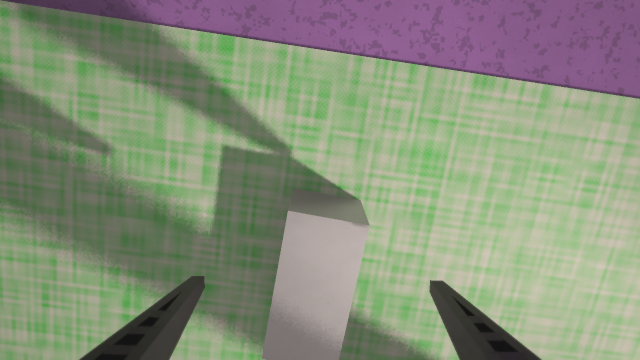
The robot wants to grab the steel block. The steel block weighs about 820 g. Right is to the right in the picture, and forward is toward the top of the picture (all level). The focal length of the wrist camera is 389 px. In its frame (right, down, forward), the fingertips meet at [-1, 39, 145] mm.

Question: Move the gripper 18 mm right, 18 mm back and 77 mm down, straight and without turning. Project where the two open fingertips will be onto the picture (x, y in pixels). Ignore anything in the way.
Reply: [276, 246] and [422, 249]

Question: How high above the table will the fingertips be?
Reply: -11 mm

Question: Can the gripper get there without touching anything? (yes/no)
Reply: no
